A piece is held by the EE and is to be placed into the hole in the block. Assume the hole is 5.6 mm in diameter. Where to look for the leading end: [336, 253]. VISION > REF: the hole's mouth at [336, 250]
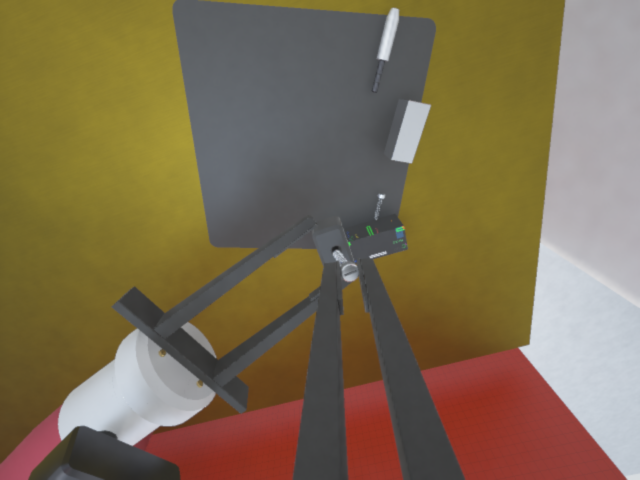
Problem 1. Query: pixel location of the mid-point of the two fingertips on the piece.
[348, 266]
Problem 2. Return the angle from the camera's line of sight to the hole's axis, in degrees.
22
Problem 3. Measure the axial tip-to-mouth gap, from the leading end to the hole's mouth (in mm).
2.3
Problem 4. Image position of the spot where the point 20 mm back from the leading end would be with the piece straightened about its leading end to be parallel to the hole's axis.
[339, 267]
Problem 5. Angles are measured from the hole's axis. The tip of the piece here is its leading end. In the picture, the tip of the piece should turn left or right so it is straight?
right
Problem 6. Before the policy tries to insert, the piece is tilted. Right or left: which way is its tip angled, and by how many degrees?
Left, 8 degrees
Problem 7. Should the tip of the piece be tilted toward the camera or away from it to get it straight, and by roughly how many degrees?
Toward the camera, 5°
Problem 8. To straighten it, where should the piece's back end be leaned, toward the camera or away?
It should be leaned away from the camera.
